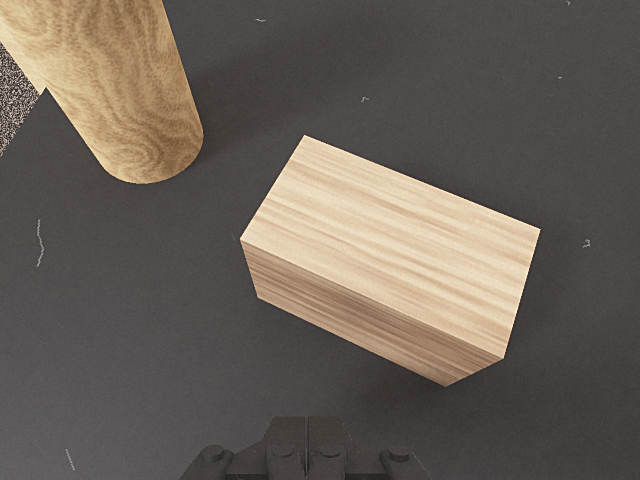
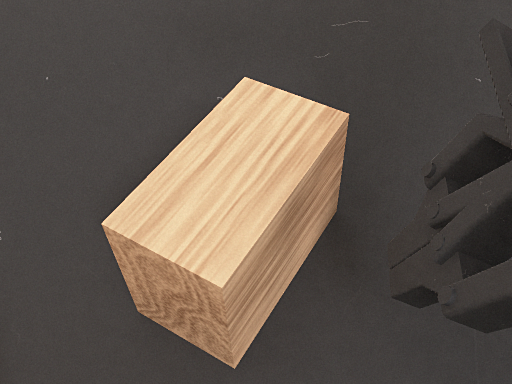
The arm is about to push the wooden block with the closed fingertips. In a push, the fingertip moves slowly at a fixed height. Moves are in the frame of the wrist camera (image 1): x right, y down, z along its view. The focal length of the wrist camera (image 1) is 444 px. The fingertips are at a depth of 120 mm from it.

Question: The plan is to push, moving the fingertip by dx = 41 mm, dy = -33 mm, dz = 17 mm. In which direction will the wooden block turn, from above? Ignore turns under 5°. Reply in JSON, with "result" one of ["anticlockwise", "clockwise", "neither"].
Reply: {"result": "anticlockwise"}

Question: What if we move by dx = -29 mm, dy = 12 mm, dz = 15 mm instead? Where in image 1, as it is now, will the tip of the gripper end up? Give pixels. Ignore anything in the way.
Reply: [212, 453]

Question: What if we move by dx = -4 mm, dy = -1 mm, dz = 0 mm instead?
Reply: [292, 431]

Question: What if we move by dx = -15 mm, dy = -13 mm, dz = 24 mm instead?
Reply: [264, 363]
